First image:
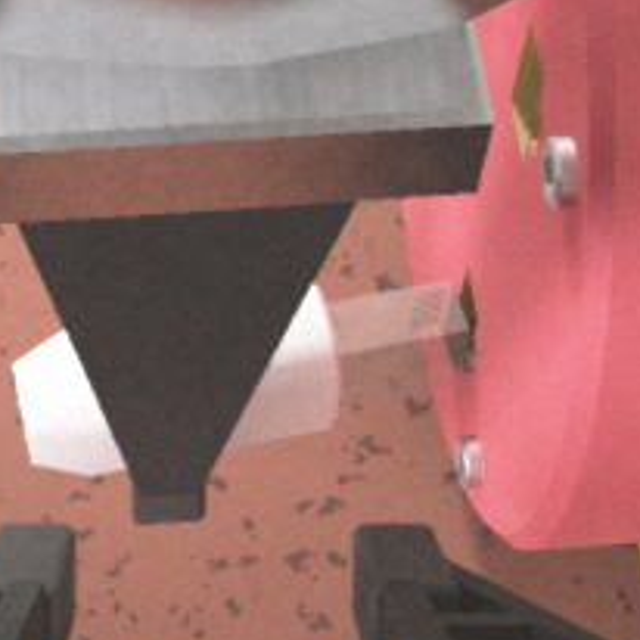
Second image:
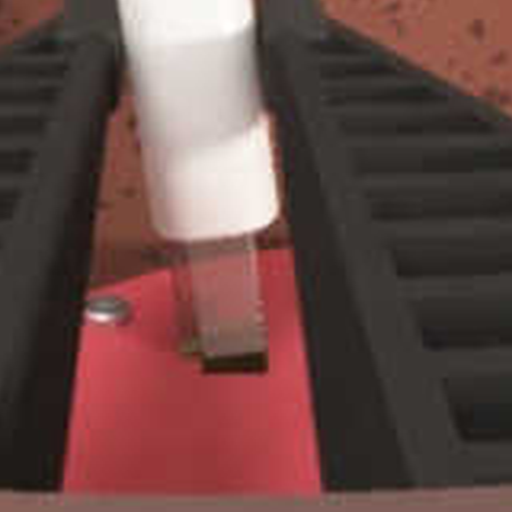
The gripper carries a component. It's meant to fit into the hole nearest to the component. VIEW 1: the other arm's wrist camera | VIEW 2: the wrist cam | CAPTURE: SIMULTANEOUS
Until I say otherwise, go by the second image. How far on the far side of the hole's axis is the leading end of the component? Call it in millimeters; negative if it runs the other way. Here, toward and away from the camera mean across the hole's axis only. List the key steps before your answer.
The second image: tip at (233, 331), hole at (234, 346)
The first image: tip at (455, 330), hole at (465, 320)
Let g be the gap along the axis, d the offset away from the second image's camera, and s the offset to the right in the second image
s ≈ -0.1 mm
In the second image it looks 1.7 mm out along the axis: 0.88 g + 0.48 d = 1.7
In the first image it looks 1.0 mm across the axis (down is positive): 0.46 d - 0.89 s = 1.0
Solving: g = 0.9 mm, d = 2.0 mm
Answer: 2.0
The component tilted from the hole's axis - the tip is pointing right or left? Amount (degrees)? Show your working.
Tip at (233, 331)
30 mm back along its center line: (196, 74)
If it were straight, that would be at (236, 72)
The difference has a component of 39.6 px left
At about 9.73 px/mm, that's 39.6 / 9.73 = 4.1 mm
Its back end leans asin(4.1 / 30) = 8° that way, so its tip points right
Answer: right, 8°
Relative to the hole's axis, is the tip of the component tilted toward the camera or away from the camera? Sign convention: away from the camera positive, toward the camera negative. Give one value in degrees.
0
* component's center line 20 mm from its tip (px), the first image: (281, 364)
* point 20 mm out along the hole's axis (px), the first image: (286, 332)
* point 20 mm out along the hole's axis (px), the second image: (236, 178)
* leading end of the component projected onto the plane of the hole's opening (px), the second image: (233, 338)
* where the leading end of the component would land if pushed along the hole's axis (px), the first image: (463, 329)
